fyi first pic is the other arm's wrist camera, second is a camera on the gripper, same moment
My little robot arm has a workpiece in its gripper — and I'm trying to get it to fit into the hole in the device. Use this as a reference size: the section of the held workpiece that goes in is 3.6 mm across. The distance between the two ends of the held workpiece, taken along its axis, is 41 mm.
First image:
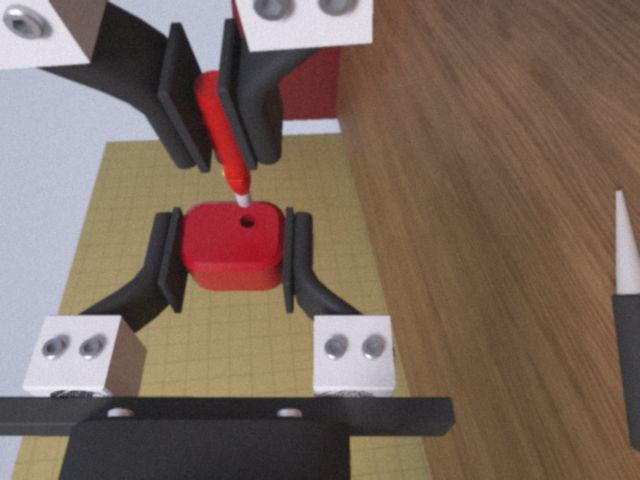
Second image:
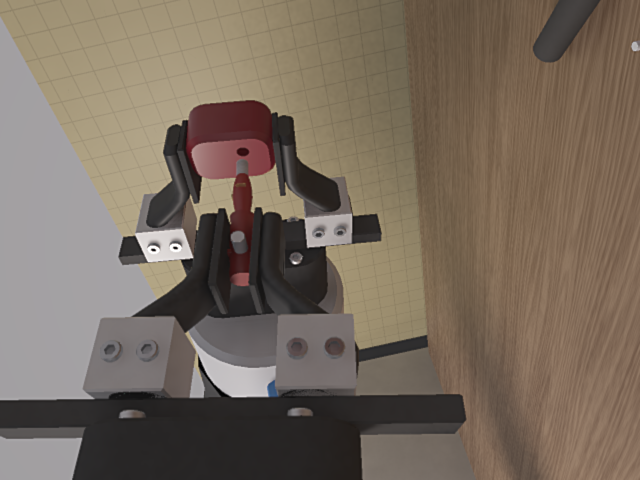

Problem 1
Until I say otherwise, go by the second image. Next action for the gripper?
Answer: Shift the workpiece 2.1 mm away from the viewer. Then push it straight in.
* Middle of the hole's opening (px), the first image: (247, 221)
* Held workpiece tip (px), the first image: (245, 201)
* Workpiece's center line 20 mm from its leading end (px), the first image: (232, 154)
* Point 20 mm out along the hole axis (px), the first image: (235, 179)
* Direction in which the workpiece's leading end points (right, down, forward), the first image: [0.01, 0.43, 0.90]
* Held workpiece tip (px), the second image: (242, 162)
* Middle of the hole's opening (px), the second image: (242, 151)
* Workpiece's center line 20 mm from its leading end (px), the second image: (242, 214)
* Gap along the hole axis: 6.7 mm
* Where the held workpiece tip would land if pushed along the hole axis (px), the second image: (242, 147)
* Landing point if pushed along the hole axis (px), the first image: (248, 213)
